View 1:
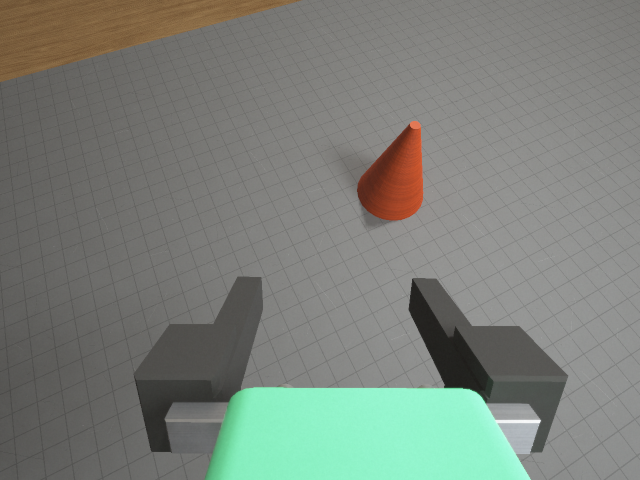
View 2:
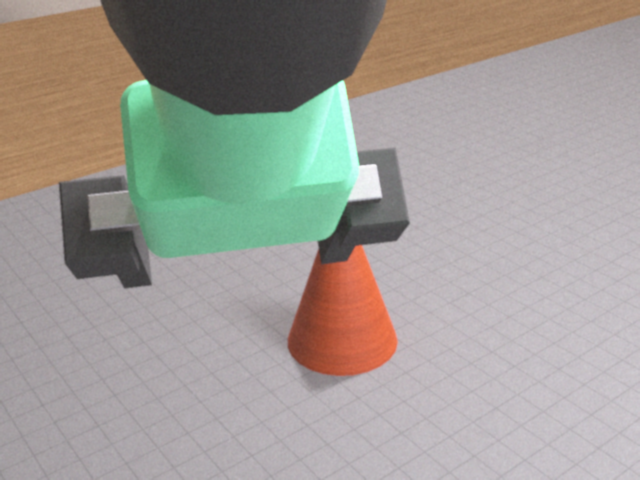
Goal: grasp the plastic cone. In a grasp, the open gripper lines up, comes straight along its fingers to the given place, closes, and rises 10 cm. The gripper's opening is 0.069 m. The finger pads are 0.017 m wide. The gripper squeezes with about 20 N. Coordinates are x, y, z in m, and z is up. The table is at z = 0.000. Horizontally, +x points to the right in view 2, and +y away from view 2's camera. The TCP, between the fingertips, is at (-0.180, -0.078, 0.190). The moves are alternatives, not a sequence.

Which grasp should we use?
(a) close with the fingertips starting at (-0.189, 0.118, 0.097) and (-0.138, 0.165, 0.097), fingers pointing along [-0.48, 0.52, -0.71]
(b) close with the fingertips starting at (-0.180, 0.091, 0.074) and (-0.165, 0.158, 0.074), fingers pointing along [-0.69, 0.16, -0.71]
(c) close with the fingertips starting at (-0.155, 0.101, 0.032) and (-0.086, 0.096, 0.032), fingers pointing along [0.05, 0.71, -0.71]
(b)

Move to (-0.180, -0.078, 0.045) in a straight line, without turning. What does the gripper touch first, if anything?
Nothing

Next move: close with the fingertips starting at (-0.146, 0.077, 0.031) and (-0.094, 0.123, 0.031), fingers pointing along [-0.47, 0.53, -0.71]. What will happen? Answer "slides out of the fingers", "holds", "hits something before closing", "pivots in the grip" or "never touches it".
slides out of the fingers

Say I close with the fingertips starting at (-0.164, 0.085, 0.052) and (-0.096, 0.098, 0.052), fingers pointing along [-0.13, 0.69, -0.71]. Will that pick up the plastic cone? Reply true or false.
false

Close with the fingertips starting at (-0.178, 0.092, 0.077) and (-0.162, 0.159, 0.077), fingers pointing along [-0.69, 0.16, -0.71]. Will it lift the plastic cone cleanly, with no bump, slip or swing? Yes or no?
Yes

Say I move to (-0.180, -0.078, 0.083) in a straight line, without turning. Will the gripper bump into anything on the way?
No.

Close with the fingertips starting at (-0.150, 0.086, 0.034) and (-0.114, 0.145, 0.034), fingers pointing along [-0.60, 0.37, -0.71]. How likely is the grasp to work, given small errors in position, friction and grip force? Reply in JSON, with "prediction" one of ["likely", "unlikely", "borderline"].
{"prediction": "borderline"}

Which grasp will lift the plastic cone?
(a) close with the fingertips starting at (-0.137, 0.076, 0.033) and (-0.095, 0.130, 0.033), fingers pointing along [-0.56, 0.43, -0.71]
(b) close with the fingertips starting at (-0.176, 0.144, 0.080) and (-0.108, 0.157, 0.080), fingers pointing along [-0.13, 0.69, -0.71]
(b)

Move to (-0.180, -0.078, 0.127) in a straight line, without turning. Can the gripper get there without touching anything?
Yes.
